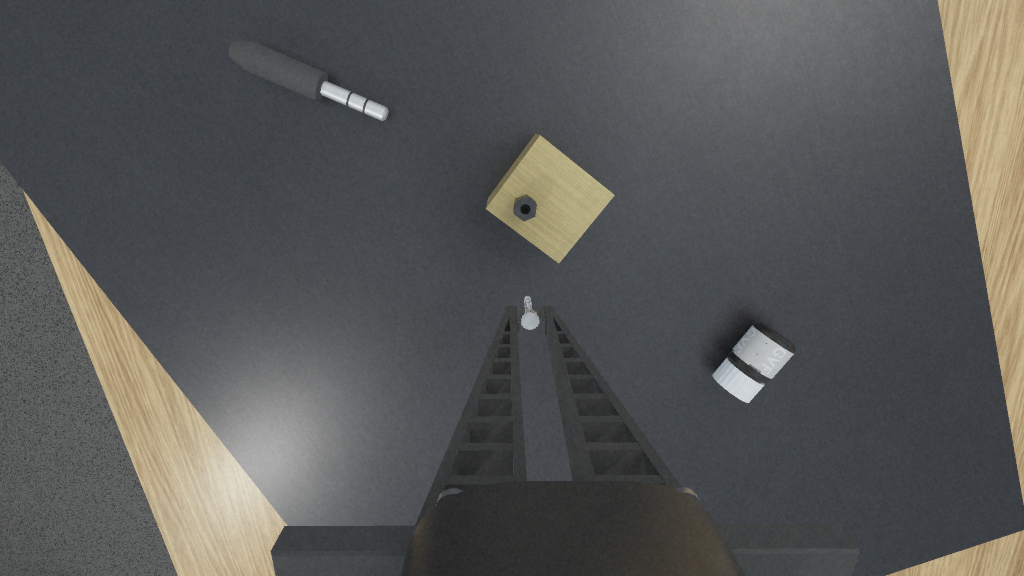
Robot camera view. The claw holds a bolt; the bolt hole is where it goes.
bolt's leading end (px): (527, 299)
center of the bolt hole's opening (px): (525, 209)
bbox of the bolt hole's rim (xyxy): [520, 204, 530, 214]
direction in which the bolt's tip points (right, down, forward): [0.00, -0.32, 0.95]
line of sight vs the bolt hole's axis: 10°
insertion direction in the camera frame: [0.00, -0.32, 0.95]
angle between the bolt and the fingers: 0°
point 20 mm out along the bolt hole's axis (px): (527, 218)

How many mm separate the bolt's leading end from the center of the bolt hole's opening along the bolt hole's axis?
Hard to tell when looking along the axis: roughly 0 to 16 mm. A side view would help.
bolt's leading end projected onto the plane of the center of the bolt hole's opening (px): (526, 294)
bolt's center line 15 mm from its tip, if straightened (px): (528, 312)

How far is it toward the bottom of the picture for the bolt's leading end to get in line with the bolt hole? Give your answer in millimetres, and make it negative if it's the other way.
-36.7

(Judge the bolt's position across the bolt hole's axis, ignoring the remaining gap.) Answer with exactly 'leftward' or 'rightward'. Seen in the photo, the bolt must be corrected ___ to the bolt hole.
leftward
